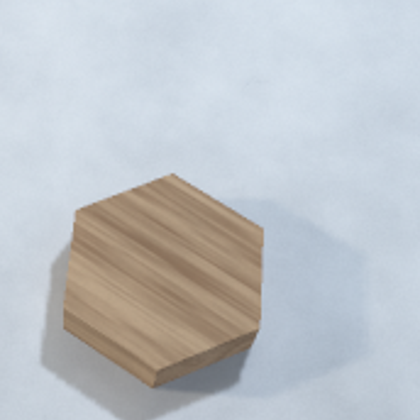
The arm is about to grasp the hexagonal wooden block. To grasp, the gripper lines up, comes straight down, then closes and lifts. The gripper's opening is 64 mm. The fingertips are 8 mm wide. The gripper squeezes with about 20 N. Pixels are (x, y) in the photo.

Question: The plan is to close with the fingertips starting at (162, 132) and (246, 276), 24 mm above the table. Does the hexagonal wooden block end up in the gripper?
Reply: No.
